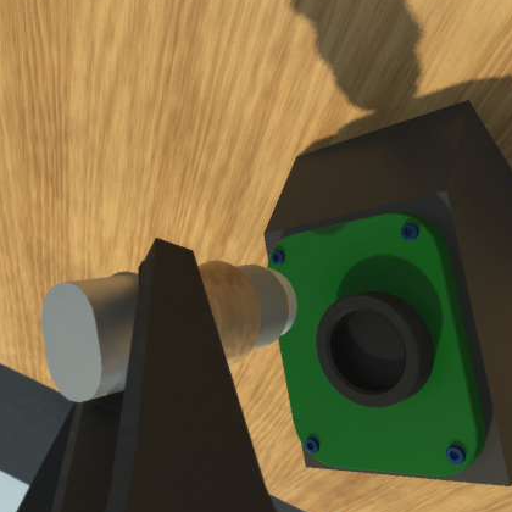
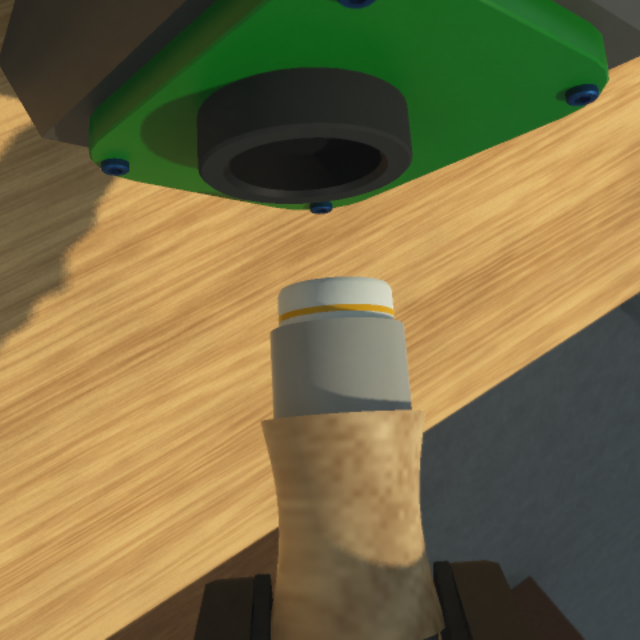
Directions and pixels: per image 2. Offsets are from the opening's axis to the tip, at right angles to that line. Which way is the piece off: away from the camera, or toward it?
away
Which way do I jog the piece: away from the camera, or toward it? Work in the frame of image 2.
toward
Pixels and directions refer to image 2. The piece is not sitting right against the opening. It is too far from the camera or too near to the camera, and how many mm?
Too far from the camera, by 22 mm.
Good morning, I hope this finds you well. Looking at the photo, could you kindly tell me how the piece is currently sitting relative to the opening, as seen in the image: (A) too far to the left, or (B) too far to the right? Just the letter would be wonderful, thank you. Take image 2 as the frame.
B
